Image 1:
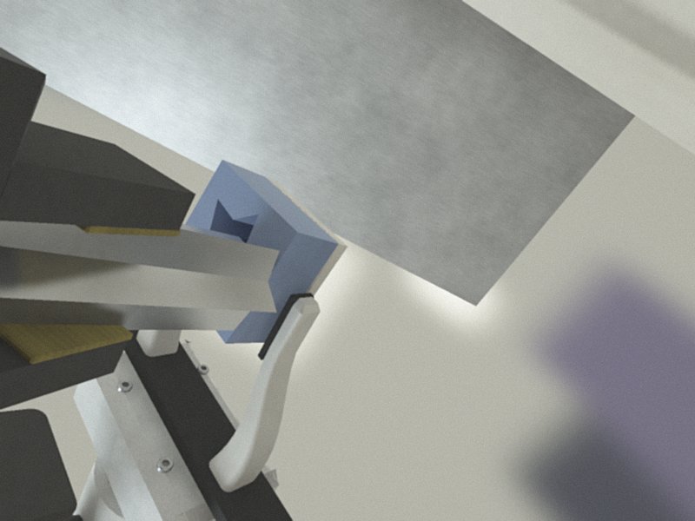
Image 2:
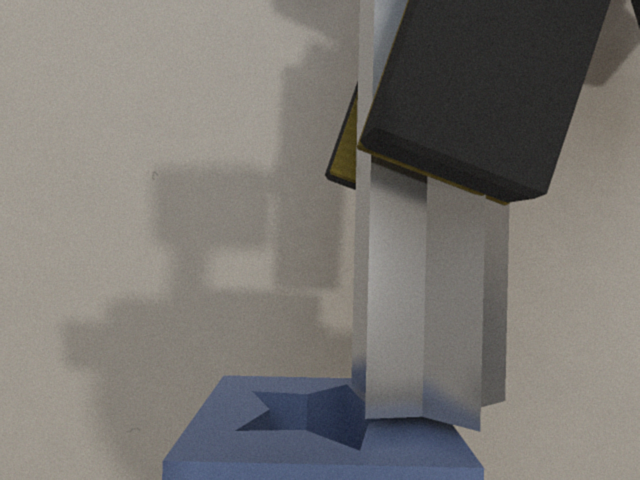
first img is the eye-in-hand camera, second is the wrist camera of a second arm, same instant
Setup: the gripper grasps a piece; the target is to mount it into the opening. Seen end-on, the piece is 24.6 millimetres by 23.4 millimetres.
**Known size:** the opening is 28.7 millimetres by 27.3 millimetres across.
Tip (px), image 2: (424, 400)
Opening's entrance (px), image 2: (322, 410)
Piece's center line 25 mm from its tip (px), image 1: (161, 271)
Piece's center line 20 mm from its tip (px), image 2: (427, 272)
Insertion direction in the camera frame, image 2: [-0.02, 1.00, 0.00]
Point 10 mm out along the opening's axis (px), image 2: (323, 346)
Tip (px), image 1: (247, 282)
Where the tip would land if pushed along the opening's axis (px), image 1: (252, 283)
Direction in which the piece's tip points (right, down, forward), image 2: [-0.02, 1.00, 0.00]
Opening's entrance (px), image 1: (223, 247)
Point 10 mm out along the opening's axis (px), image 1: (194, 241)
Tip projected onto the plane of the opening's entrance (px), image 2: (424, 413)

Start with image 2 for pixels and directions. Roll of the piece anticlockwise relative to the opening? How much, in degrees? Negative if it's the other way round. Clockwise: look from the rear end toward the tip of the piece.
+4
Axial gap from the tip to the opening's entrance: 2.0 mm

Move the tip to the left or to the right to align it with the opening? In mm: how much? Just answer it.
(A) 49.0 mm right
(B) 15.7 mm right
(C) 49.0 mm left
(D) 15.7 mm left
D

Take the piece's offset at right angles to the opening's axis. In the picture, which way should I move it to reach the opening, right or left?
left

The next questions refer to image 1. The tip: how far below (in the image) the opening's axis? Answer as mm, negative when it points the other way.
+8.2
